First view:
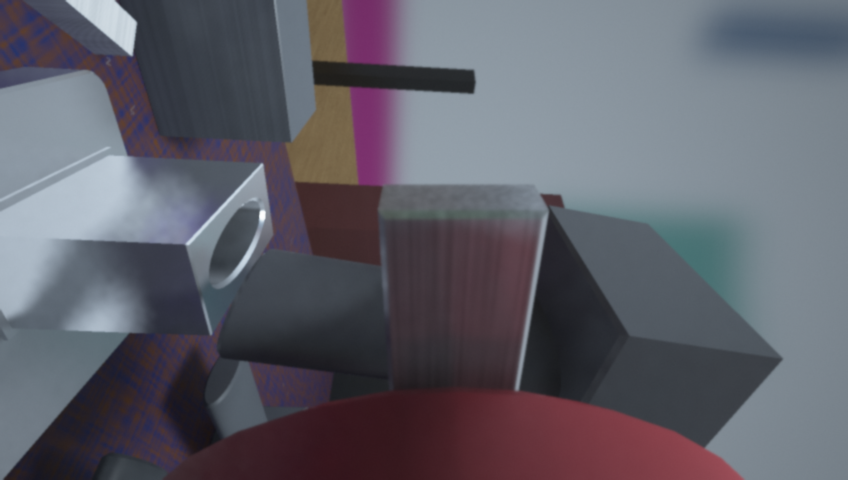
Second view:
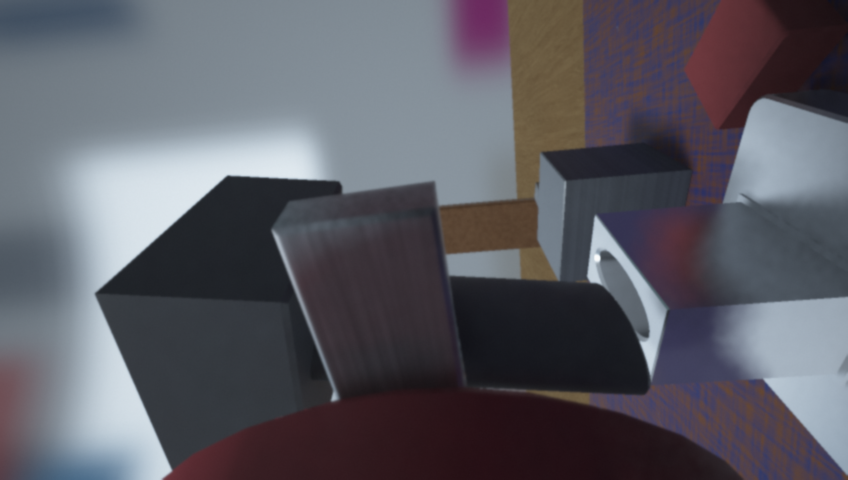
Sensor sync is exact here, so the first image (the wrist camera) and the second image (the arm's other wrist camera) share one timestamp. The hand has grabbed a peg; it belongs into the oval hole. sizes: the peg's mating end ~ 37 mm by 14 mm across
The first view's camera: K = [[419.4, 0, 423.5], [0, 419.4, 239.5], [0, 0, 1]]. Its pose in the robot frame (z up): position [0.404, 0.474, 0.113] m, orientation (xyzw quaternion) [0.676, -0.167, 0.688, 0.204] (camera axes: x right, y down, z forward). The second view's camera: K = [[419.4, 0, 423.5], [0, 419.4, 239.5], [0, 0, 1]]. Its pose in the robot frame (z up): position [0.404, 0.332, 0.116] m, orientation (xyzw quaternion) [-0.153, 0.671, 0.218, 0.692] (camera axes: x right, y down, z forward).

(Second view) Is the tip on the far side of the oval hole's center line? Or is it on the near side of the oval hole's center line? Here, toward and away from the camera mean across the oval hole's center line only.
near side
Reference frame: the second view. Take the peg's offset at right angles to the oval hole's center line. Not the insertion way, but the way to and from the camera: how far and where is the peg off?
17.6 mm too close to the camera
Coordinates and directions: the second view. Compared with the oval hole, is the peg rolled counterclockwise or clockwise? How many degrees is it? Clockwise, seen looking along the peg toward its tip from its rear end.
0.0°
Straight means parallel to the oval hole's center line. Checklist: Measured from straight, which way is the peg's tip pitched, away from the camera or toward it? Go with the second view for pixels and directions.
The tip is pitched 5.1° away from the camera.
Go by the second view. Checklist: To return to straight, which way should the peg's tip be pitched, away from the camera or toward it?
The tip should be pitched 5.1° toward the camera.
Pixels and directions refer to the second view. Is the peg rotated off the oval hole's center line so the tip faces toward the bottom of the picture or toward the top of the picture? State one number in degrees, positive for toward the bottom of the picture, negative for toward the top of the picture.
6.6
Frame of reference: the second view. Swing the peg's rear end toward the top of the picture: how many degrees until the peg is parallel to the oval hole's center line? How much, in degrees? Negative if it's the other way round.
-6.6
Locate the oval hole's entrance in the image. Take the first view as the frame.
[241, 238]
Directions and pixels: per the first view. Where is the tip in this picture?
[246, 295]
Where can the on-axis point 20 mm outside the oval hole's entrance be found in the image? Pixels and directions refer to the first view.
[314, 241]
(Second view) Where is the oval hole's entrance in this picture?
[618, 289]
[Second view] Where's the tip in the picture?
[619, 332]
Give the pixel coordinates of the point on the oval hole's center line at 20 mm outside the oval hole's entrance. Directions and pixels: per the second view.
[550, 294]
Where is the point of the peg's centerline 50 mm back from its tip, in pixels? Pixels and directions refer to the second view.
[420, 322]
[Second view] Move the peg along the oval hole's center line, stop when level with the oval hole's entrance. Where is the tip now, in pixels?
[653, 329]
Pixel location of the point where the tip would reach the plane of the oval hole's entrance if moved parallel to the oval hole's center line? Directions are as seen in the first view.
[210, 294]
